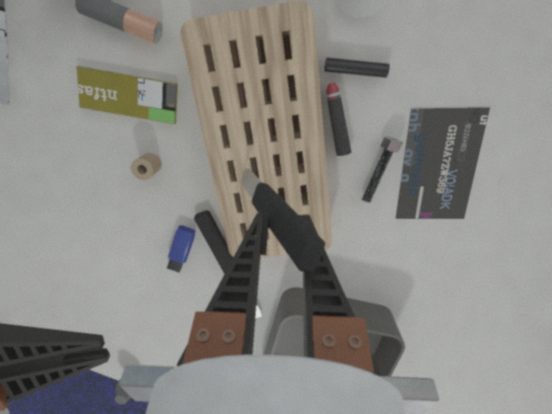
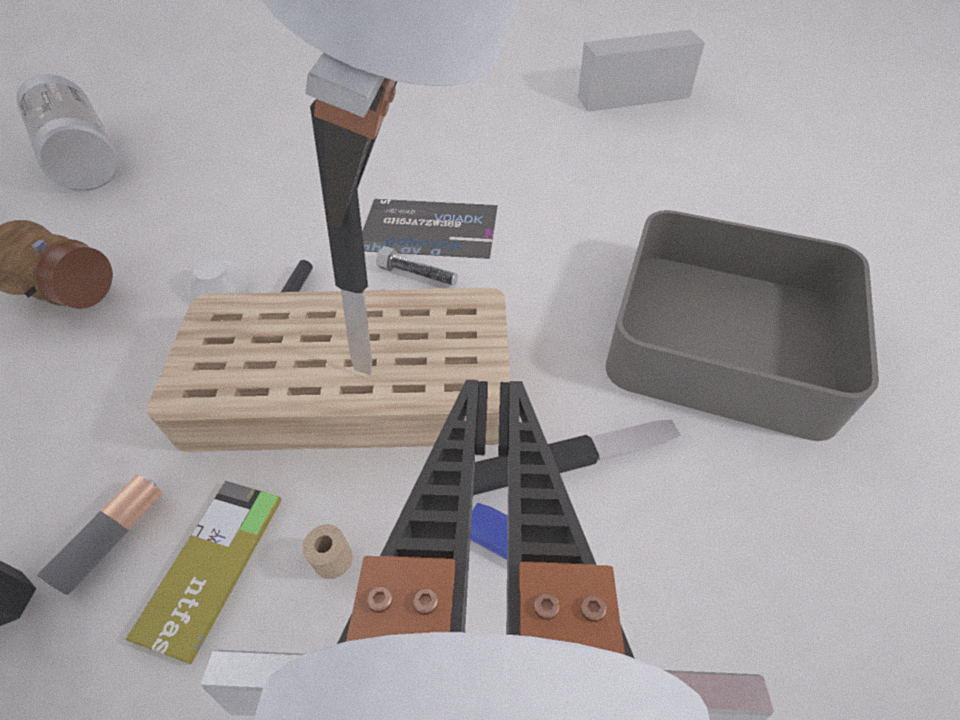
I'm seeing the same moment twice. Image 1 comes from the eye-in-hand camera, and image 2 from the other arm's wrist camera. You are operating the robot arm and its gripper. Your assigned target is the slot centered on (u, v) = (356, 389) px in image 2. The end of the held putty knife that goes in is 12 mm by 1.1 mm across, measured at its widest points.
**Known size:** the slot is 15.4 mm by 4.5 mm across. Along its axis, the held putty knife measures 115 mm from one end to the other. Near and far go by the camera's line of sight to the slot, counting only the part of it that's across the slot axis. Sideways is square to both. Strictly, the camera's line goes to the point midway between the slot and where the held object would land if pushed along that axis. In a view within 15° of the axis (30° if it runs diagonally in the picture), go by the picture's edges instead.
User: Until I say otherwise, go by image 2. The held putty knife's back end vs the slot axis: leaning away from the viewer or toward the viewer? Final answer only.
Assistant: Away

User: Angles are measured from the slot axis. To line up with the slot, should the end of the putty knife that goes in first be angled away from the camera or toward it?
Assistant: away

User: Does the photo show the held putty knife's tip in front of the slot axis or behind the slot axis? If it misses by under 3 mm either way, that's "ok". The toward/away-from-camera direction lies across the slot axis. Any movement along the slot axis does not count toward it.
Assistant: Behind

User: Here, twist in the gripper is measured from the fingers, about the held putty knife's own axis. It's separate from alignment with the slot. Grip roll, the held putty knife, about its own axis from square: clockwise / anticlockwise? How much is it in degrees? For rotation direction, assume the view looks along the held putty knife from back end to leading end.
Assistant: Clockwise, 20°

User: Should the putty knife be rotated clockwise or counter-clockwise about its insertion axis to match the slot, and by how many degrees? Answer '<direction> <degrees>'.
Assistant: counter-clockwise 29

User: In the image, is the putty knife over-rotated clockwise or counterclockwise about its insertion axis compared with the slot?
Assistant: clockwise

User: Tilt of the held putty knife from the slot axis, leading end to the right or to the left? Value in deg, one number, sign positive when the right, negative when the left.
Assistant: -8
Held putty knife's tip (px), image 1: (243, 174)
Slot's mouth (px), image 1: (231, 171)
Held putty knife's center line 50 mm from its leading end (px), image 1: (263, 198)
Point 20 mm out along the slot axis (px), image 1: (226, 180)
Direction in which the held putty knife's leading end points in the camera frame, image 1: [-0.31, -0.34, 0.89]
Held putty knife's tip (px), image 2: (362, 372)
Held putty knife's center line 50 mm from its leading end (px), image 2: (349, 271)
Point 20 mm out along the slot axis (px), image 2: (347, 362)
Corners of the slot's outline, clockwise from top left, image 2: (340, 385), (373, 385), (372, 393), (338, 393)
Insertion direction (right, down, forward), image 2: [0.02, 0.62, 0.78]
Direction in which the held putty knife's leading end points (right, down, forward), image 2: [0.00, 0.86, 0.52]
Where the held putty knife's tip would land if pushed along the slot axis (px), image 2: (363, 375)
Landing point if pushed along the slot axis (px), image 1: (243, 173)
